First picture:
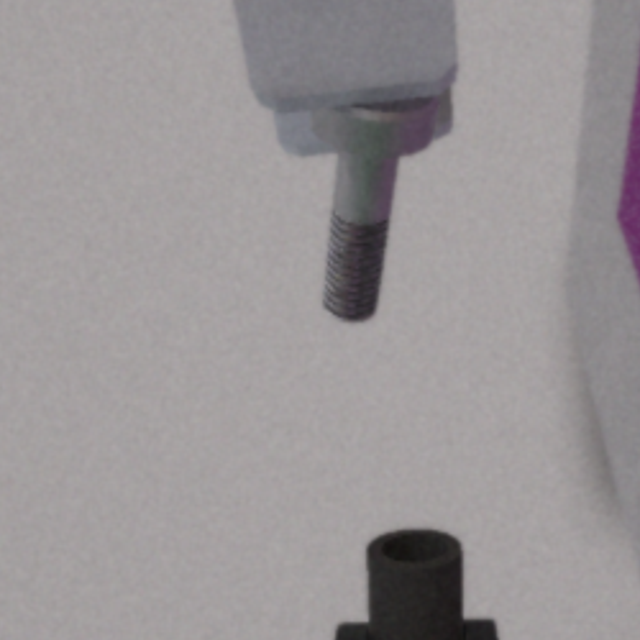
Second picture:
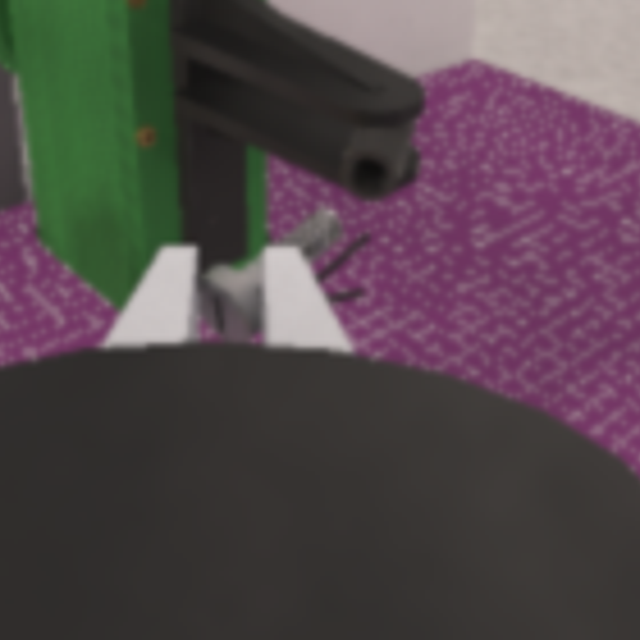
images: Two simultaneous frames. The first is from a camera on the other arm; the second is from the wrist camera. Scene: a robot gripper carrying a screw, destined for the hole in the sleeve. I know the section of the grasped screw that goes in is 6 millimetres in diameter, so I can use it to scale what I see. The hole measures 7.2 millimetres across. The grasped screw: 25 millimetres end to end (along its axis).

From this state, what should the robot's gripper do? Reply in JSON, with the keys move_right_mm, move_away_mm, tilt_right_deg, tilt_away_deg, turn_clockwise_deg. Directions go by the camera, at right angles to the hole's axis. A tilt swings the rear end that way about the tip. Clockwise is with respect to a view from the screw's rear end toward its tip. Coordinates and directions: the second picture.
{"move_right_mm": 2.9, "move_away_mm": 5.6, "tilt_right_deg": 22, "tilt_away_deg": -18, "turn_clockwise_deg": 0}
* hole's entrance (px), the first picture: (414,547)
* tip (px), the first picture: (349,307)
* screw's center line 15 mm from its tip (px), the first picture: (365,181)
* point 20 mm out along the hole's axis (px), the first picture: (410,369)
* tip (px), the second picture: (330,224)
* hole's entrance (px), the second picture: (368,176)
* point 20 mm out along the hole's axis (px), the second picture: (345,234)
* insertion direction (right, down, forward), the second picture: [0.29, -0.50, 0.82]
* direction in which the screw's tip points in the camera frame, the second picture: [0.68, -0.51, 0.53]
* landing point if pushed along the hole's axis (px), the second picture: (364,144)
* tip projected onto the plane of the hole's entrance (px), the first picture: (357,553)
